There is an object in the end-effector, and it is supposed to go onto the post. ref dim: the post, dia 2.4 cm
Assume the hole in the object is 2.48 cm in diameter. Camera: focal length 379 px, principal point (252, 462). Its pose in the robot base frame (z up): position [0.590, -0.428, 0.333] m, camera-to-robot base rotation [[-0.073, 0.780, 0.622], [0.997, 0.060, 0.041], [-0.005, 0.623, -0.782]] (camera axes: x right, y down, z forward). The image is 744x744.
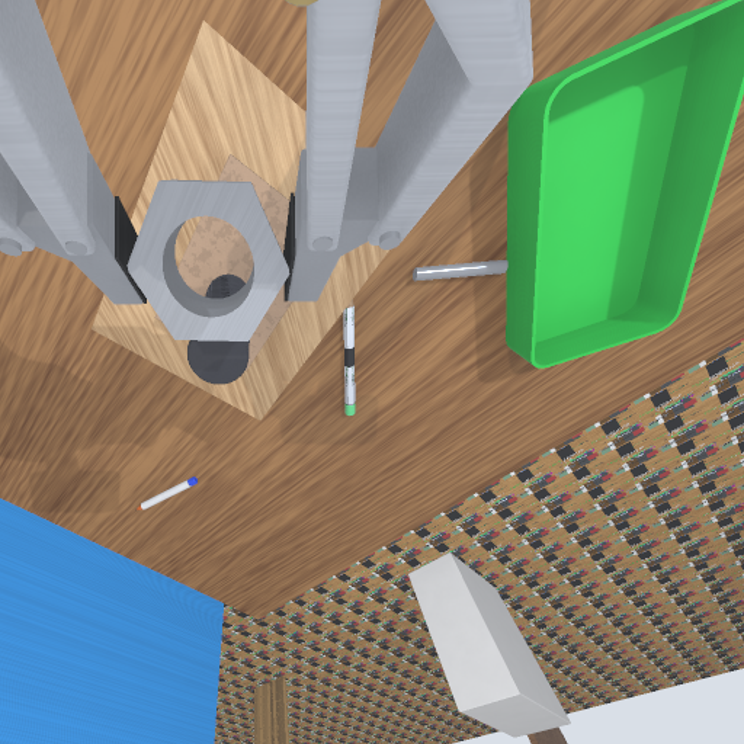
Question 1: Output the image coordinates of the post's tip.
(217, 357)

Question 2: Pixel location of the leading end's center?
(214, 257)

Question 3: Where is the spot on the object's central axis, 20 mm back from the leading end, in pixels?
(208, 270)

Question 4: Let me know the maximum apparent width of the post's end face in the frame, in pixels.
59 px

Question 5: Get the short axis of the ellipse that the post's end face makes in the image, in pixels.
54 px

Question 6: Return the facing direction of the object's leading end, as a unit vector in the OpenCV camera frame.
[0.00, -0.61, 0.80]

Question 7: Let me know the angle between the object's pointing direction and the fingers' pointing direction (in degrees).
40 degrees

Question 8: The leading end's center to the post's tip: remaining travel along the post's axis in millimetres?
2 mm

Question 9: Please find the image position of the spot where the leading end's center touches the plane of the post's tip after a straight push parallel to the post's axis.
(215, 255)

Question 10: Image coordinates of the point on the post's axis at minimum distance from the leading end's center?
(217, 359)

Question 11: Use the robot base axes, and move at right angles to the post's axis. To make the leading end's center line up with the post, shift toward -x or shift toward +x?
+x

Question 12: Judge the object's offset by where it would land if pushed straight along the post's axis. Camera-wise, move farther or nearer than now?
Farther

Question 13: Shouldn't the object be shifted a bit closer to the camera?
No

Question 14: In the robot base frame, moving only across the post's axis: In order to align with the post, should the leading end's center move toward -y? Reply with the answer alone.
No

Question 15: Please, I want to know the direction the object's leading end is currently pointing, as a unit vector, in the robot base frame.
[0.02, 0.00, -1.00]

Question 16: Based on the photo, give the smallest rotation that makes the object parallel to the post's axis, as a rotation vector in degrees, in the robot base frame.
[0, 1, 0]

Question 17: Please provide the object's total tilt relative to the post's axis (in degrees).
1 degree
